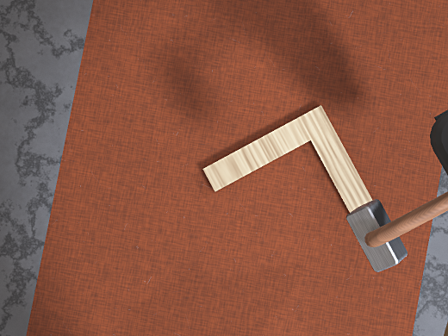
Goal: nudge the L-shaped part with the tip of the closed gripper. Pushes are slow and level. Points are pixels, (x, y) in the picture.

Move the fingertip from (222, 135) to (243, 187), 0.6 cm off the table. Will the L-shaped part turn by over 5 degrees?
Yes.
